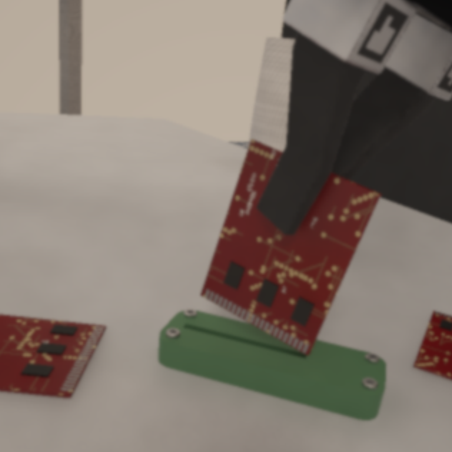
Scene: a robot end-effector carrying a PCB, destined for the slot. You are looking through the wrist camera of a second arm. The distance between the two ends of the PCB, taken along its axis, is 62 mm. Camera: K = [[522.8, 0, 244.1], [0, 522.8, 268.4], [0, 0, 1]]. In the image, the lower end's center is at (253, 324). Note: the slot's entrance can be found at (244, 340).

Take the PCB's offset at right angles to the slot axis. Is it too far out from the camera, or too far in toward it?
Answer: Too far in toward the camera, 4 mm.
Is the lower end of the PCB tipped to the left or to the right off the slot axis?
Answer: Left
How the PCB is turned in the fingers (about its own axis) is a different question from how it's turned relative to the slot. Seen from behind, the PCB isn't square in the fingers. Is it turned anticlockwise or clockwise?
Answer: anticlockwise
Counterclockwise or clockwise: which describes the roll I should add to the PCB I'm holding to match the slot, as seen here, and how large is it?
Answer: Counterclockwise, 11°.
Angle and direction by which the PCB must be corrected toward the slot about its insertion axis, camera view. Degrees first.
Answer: 11° counterclockwise
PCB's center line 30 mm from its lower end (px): (280, 252)
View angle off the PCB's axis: 61 degrees
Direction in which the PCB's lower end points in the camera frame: [-0.31, 0.86, 0.40]
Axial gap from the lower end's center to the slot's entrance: 9 mm
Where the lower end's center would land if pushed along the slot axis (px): (249, 346)
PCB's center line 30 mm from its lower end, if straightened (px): (264, 247)
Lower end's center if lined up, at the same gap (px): (247, 318)
